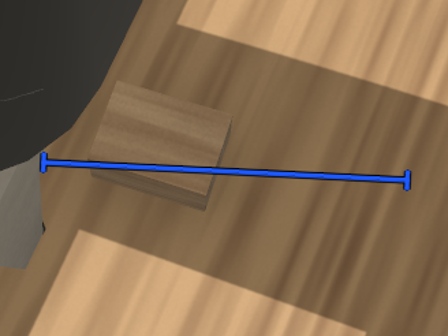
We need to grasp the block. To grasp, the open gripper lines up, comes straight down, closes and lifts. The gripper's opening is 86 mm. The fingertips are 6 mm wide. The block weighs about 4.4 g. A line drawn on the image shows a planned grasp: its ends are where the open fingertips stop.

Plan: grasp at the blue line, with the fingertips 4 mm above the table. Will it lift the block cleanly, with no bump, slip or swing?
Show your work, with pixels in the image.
Open fingertips: (43, 162) and (407, 180)
Way in: clear.
The fingers overlap it by 9 mm from their tips.
Width at the pads: 27 mm
Once gripped, the pads press on it head-on.
Weight: about 4.4 g
Center of mass: (161, 146), 5 mm horizontally from the middle of where it's gripped
The pads can hold that.
Answer: Yes
